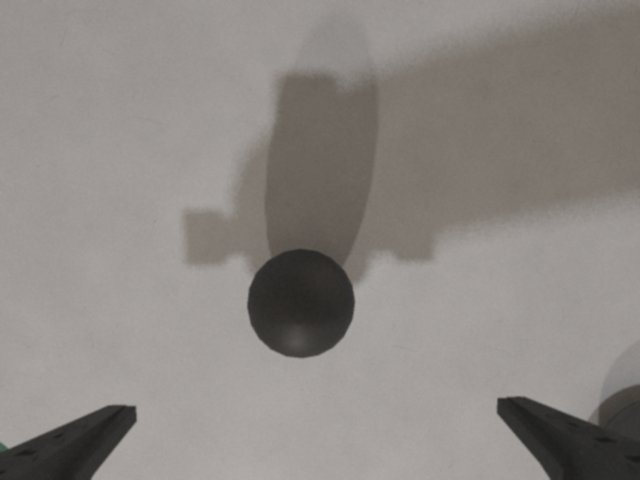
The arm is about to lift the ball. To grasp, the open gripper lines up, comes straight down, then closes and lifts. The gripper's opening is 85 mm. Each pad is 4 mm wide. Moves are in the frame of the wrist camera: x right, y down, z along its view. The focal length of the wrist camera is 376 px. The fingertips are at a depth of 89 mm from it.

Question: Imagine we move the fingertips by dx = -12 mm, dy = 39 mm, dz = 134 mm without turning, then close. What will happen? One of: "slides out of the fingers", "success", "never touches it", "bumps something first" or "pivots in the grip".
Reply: never touches it

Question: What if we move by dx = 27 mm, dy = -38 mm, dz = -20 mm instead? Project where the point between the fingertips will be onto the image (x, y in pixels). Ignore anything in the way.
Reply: (464, 253)

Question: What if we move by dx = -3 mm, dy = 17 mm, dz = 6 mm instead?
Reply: (306, 464)

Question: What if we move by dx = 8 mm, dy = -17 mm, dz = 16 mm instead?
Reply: (348, 321)

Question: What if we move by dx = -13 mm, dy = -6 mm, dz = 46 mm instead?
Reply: (281, 334)

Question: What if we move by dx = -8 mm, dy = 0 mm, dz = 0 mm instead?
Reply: (285, 408)

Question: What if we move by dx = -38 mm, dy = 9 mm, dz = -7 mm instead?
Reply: (145, 465)
